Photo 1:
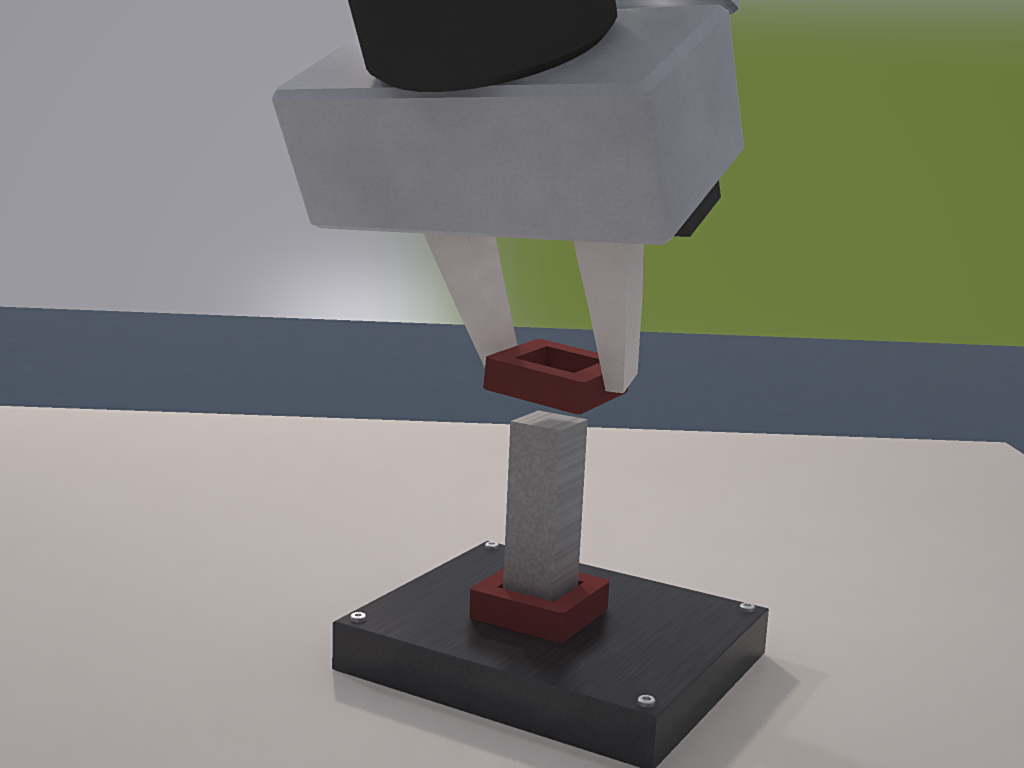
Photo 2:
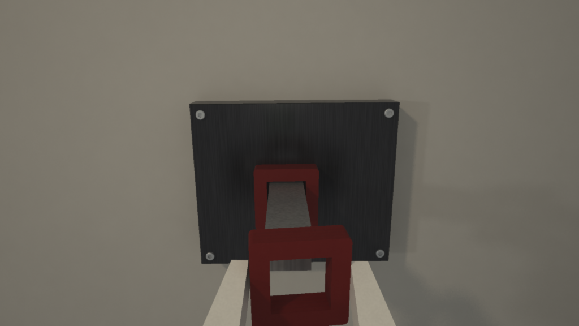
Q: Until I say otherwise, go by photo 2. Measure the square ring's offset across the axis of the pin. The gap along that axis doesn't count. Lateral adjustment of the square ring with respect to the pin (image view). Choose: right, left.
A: Left
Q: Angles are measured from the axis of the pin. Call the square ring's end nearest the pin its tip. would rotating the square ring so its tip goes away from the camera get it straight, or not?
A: yes
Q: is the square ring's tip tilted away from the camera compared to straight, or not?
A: no
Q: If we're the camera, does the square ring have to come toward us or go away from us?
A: toward us
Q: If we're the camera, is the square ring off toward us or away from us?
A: away from us
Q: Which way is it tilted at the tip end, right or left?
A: left
